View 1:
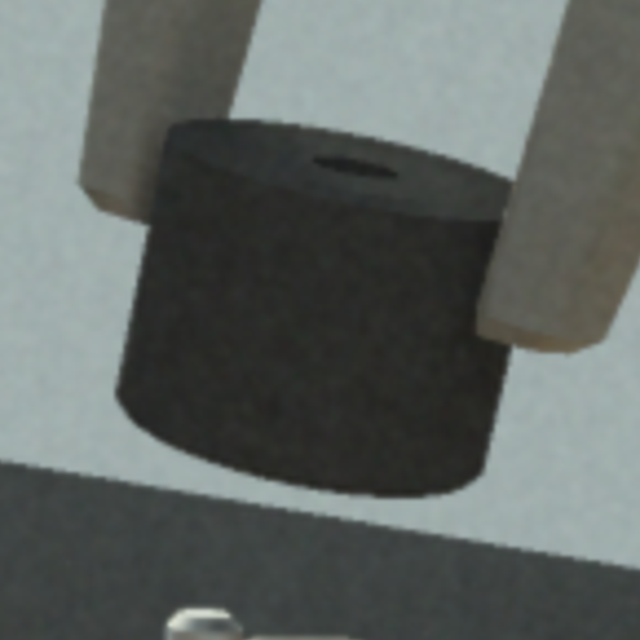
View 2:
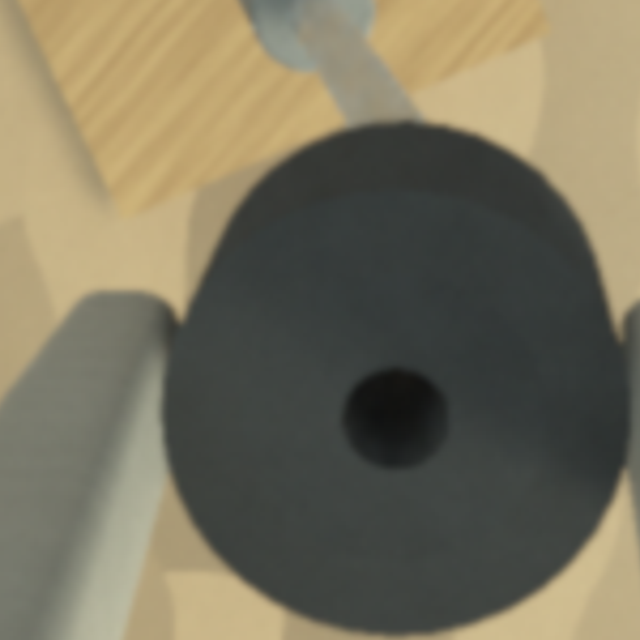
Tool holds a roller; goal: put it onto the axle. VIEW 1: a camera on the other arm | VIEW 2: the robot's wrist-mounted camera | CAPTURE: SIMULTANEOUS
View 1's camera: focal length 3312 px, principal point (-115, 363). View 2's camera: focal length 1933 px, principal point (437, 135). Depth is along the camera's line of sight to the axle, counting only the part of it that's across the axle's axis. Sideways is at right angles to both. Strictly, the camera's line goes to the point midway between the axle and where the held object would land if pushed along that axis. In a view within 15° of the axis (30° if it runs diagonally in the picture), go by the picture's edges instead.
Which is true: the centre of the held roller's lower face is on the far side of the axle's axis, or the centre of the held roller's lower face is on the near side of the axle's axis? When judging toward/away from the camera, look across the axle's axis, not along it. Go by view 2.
far side
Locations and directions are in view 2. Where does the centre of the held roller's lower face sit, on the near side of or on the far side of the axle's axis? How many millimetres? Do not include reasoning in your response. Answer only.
4.7 mm to the far side
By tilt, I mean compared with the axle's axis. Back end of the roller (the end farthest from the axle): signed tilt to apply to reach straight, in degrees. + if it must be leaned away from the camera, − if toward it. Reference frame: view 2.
8°
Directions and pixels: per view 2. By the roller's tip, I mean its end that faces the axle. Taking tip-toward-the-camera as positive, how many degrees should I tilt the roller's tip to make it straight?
8 degrees
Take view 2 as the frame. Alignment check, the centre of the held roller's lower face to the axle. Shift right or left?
right
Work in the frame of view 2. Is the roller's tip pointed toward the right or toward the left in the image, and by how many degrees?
Toward the right, 9°
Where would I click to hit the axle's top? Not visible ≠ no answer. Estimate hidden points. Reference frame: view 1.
(205, 613)
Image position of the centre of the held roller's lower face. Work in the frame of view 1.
(297, 437)
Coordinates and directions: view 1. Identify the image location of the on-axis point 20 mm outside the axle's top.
(219, 357)
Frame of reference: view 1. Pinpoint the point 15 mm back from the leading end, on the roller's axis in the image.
(336, 253)
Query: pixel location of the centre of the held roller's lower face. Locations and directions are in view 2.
(404, 314)
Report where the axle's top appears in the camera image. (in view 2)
(415, 167)
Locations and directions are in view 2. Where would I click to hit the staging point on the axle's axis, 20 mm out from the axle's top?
(466, 246)
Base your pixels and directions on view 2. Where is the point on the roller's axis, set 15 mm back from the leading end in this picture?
(399, 382)
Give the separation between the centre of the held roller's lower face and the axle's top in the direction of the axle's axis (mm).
13.6
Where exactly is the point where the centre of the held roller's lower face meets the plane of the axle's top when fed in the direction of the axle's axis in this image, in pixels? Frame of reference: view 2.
(375, 255)
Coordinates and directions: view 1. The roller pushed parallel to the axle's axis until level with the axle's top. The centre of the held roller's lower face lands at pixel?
(287, 608)
